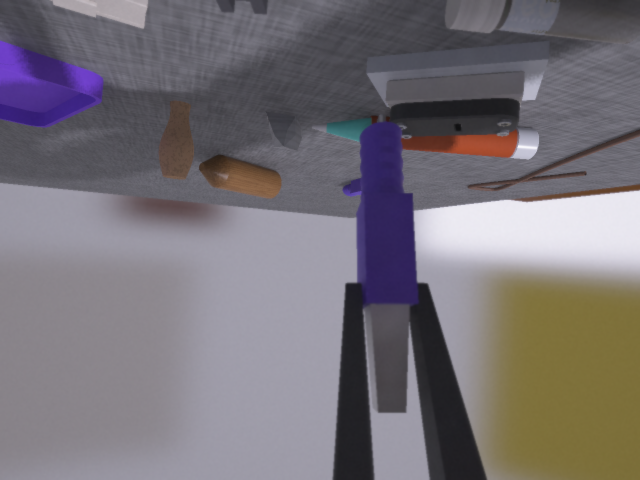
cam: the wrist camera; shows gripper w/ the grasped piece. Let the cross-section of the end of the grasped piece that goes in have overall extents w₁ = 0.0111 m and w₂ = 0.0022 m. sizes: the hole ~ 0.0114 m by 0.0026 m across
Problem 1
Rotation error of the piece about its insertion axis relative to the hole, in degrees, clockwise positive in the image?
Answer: +22

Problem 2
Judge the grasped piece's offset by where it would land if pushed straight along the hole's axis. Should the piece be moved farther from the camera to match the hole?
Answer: Yes

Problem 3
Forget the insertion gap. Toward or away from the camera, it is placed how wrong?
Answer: Too much toward the camera

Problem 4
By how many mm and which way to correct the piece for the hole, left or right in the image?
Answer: 29 mm right

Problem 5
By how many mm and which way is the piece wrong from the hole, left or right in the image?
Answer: 29 mm left

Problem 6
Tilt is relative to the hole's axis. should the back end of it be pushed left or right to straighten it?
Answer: left

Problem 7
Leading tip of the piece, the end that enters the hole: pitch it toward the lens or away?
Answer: Toward the lens

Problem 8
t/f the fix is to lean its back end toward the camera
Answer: false

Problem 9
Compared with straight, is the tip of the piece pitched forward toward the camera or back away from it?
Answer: The tip is pitched back away from the camera.
